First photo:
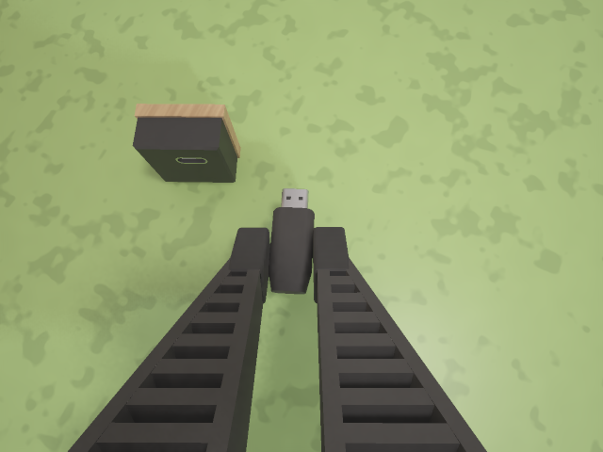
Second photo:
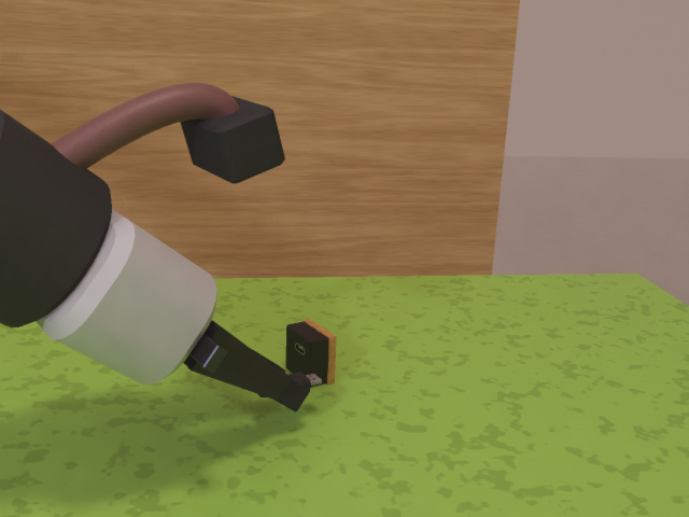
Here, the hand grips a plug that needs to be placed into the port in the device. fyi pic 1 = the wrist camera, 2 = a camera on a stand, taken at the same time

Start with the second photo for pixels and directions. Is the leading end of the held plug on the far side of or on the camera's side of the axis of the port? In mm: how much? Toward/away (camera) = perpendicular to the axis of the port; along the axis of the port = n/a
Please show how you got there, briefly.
The second photo: tip at [317, 378], port at [300, 348]
The first photo: tip at [295, 189], port at [191, 160]
Let g be the gap along the axis, d the offset away from the second photo's camera, and s the offset downward in the second photo
s ≈ 16.4 mm
In the second photo it looks -5.4 mm out along the axis: 0.88 g + 0.47 d - 0.01 s = -5.4
In the first photo it looks 31.4 mm across the axis (right is positive): -0.66 d + 0.75 s = 31.4
Solving: g = 9.5 mm, d = -28.9 mm
Final answer: Camera's side, 28.9 mm
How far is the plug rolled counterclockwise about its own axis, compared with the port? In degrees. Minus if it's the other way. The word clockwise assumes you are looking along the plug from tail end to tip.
0
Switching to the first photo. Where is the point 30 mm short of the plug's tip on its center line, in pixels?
[288, 286]
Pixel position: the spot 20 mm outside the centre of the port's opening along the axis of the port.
[184, 220]
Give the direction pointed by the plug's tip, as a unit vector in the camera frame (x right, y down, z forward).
[0.06, -0.94, 0.33]
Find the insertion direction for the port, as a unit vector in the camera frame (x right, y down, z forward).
[0.03, -0.96, 0.30]
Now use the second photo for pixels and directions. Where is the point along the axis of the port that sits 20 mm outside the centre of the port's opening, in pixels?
[266, 356]
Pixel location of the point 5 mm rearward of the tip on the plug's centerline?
[308, 380]
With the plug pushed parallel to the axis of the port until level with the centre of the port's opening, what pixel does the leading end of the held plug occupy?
[334, 374]
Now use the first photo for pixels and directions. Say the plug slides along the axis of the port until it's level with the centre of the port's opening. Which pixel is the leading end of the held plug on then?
[296, 162]
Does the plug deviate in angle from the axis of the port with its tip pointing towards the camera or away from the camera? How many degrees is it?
Away, 2°
